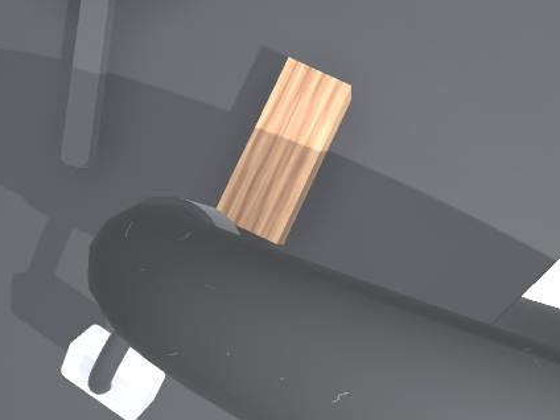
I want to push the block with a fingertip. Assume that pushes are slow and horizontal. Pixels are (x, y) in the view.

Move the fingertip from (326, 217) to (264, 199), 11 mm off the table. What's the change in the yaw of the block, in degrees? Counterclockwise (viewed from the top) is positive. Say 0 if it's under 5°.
-33

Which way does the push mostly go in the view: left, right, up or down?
left
